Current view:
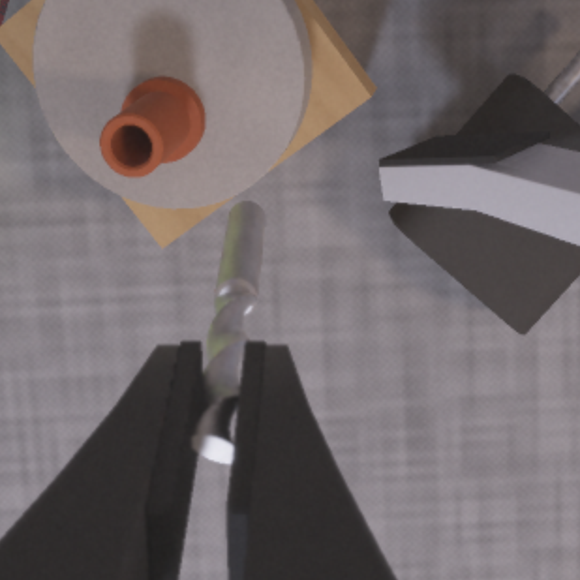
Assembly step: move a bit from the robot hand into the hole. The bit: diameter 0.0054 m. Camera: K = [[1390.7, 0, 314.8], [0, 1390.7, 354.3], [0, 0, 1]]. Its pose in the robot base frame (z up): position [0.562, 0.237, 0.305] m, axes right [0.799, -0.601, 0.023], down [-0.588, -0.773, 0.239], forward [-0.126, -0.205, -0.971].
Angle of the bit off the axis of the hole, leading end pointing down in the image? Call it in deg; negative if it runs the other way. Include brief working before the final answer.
Leading end at (247, 217)
50 mm back along its center line: (226, 364)
If it were straight, that would be at (150, 346)
The difference has a component of 16.6 px down in the image
At about 8.37 px/mm, that's 16.6 / 8.37 = 2.0 mm
Its back end leans asin(2.0 / 50) = 2° that way, so its leading end points up in the image
Answer: -2
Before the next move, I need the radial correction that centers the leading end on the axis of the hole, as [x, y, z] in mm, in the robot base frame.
[-19.3, 17.6, -4.8]
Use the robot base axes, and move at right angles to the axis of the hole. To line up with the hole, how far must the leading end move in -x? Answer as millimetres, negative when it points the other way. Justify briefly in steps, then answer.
Move right ≈ -26.5 mm, along [0.77, -0.61, 0.19]
Move down in the image ≈ -1.8 mm, along [-0.59, -0.79, -0.15]
x: -26.5 × 0.77 + -1.8 × -0.59 = -19.3 mm
Answer: +19.3
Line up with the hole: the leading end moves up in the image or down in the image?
Up
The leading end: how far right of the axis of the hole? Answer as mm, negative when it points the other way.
+26.5
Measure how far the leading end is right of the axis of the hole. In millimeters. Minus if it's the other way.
+26.5
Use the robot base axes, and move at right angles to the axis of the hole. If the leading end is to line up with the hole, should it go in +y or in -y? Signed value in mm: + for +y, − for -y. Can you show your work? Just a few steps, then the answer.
Move right ≈ -26.5 mm, along [0.77, -0.61, 0.19]
Move down in the image ≈ -1.8 mm, along [-0.59, -0.79, -0.15]
y: -26.5 × -0.61 + -1.8 × -0.79 = 17.6 mm
Answer: +17.6
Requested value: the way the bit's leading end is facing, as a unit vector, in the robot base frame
[0.13, 0.13, -0.98]
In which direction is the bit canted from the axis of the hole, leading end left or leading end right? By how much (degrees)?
Left, 10 degrees
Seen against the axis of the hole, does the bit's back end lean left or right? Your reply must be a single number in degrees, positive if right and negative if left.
+10
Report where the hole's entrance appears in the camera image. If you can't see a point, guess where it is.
(130, 146)
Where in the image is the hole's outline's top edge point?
(129, 125)
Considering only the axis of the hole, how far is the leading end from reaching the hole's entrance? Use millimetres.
30.8 mm
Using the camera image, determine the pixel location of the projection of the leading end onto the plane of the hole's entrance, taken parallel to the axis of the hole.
(287, 164)
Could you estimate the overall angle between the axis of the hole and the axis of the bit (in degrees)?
10 degrees
